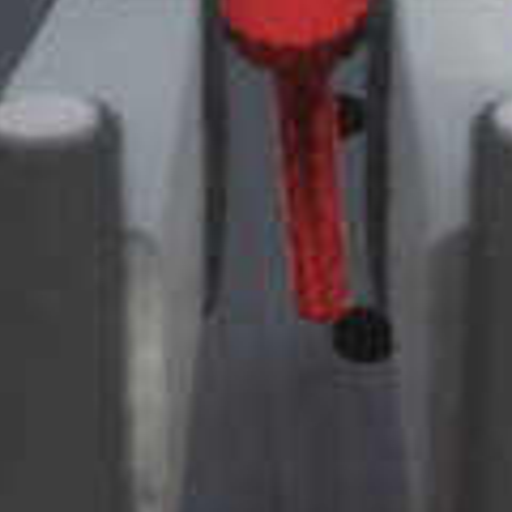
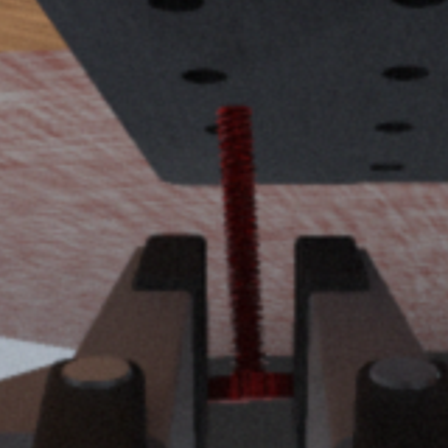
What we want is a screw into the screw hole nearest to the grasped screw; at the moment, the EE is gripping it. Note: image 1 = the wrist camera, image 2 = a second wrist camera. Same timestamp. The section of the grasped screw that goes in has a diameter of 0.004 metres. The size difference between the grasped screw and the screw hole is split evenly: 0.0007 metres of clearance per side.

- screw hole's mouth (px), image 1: (365, 335)
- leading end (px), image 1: (321, 303)
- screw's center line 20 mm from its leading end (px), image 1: (305, 118)
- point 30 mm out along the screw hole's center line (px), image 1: (378, 53)
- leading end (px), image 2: (234, 109)
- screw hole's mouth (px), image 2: (204, 76)
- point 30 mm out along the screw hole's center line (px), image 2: (201, 349)
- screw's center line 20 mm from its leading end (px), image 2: (244, 290)
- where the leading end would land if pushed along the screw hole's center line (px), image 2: (234, 76)
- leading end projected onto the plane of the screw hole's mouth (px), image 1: (320, 334)
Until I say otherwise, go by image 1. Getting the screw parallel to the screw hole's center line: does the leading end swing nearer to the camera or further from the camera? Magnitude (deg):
0°
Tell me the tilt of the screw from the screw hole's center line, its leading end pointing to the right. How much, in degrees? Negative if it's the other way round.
4
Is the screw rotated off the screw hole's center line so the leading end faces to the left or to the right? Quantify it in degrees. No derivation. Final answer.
4° right
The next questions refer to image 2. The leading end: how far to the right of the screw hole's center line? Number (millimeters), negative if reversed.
3.4
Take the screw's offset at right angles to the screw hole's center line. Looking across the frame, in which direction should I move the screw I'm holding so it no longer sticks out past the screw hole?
To the left.
